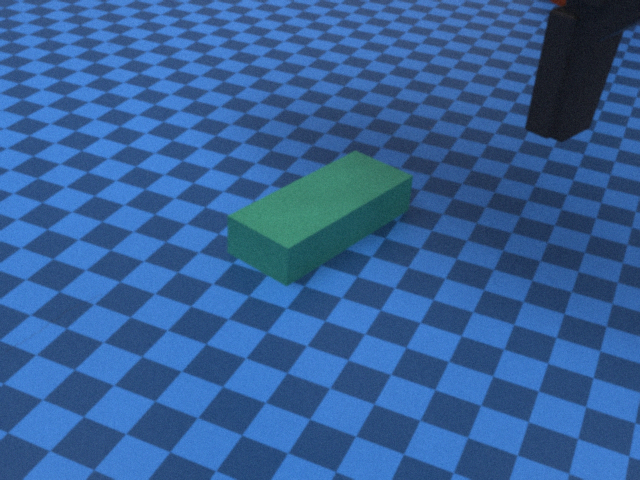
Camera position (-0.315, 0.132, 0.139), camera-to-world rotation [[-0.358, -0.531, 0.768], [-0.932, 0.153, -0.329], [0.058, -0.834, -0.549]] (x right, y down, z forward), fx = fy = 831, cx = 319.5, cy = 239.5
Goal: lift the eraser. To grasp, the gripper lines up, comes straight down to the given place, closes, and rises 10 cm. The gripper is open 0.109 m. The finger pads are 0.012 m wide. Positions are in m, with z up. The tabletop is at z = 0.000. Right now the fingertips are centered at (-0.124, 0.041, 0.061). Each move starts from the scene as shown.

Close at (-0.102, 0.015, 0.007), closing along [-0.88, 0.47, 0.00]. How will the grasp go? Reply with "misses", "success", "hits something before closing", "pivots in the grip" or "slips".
slips

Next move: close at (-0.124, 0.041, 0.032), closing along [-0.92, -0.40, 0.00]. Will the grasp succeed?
No.

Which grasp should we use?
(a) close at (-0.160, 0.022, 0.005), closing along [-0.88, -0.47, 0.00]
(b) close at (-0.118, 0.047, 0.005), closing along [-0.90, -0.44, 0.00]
(b)

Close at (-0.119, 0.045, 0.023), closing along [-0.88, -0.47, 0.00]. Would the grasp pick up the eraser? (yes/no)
no

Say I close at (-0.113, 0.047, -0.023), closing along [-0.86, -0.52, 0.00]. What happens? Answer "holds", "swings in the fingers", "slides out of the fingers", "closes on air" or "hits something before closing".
hits something before closing
